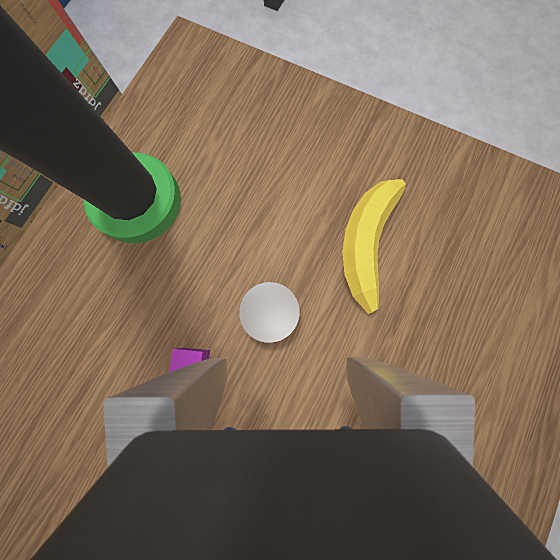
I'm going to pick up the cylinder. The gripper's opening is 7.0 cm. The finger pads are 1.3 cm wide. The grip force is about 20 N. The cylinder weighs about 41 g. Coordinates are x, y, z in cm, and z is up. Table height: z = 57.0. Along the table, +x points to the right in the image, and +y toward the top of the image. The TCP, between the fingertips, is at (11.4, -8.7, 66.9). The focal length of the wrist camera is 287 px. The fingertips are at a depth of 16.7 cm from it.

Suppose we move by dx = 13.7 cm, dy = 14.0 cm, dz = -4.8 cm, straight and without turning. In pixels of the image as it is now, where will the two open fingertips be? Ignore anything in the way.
(408, 187) and (493, 185)

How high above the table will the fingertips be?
5.1 cm

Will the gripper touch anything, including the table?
No.

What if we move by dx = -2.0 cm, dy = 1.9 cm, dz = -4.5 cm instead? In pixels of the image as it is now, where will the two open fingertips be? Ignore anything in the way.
(213, 335) and (306, 334)

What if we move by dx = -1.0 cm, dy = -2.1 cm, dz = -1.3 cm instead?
(214, 402) and (327, 401)

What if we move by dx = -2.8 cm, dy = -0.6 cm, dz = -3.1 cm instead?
(195, 373) and (297, 372)

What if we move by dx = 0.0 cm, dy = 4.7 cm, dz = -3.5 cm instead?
(238, 297) and (333, 296)

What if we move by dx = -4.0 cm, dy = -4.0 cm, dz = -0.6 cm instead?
(157, 438) and (277, 437)

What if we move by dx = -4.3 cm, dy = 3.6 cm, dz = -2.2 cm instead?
(173, 310) and (274, 309)
